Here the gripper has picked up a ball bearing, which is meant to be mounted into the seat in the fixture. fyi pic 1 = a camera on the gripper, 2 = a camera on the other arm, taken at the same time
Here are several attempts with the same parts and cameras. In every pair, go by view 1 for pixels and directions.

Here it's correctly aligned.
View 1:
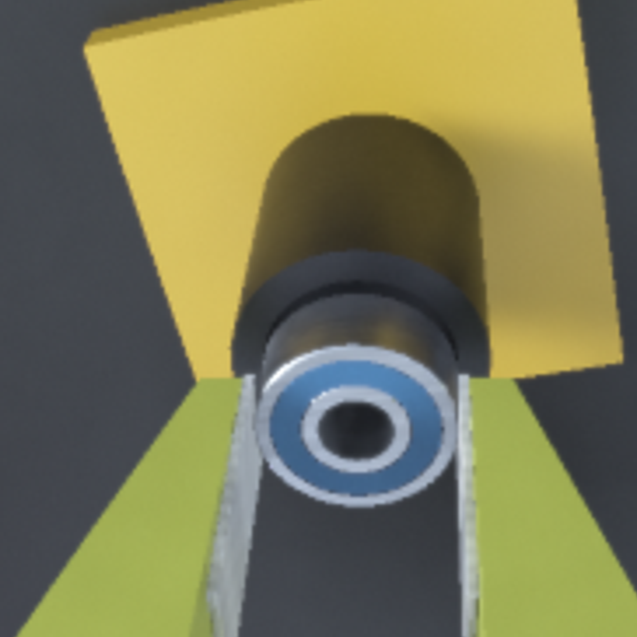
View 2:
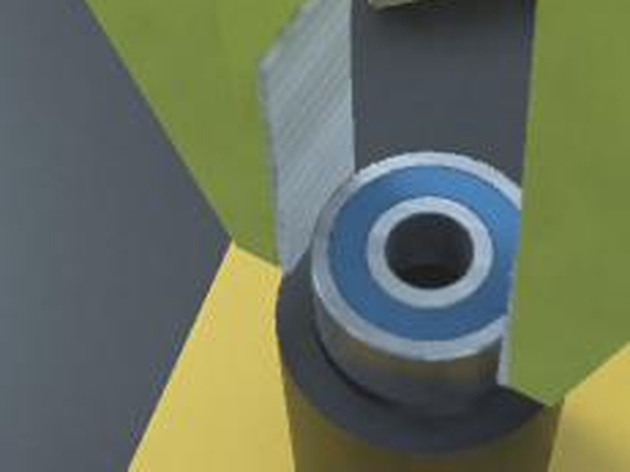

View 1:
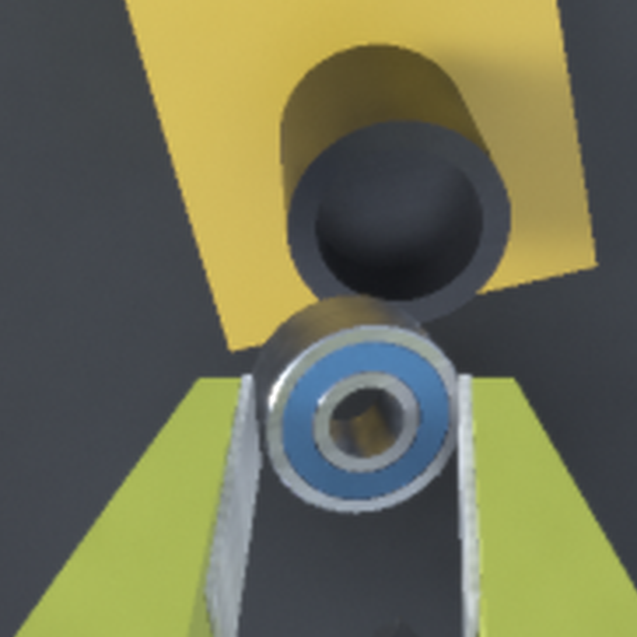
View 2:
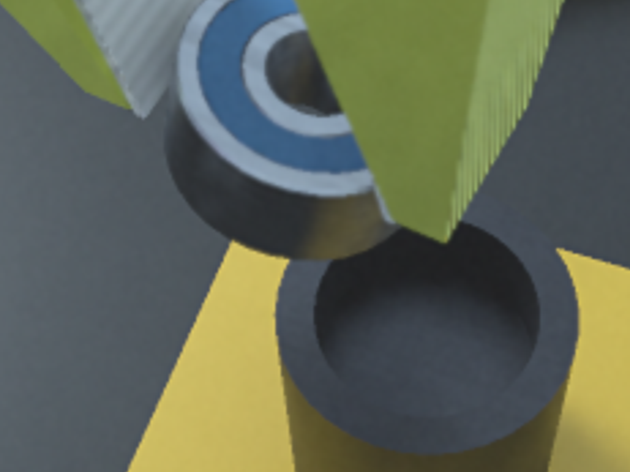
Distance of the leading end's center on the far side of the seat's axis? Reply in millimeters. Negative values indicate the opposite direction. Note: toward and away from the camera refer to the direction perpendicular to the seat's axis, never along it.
4.5

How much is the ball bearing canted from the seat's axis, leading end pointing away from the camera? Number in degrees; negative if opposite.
6

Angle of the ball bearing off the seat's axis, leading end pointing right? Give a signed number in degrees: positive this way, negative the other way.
-11
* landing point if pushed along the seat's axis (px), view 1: (328, 270)

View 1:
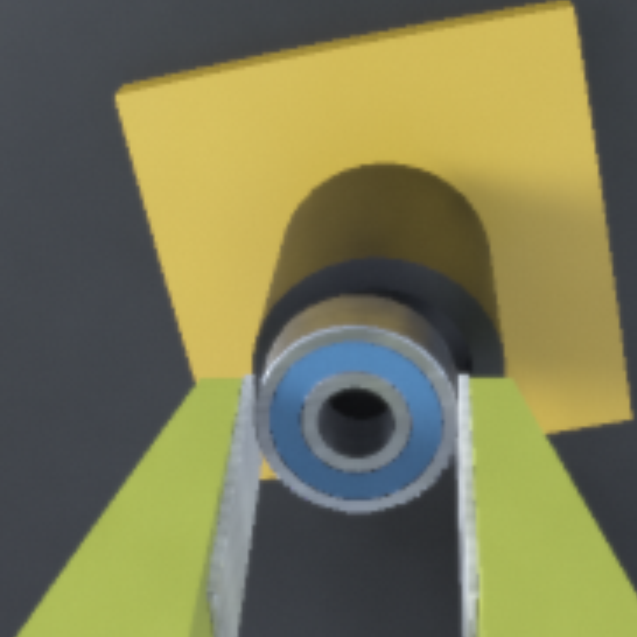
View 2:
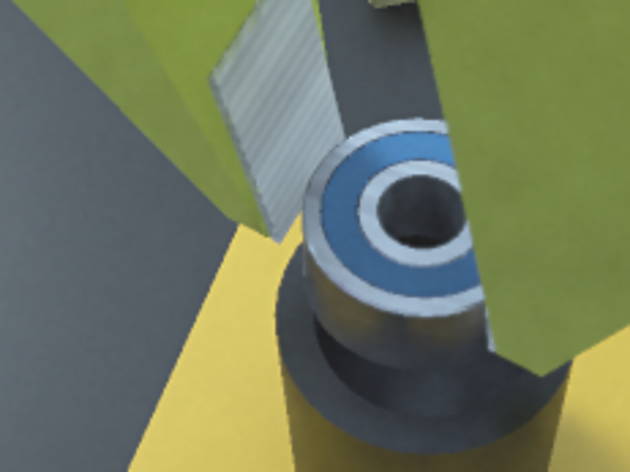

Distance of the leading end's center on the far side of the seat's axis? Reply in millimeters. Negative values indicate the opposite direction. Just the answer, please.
-1.1

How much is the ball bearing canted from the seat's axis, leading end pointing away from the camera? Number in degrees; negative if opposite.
4

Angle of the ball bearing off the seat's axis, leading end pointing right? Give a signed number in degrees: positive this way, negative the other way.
1
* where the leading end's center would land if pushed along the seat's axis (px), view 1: (362, 367)
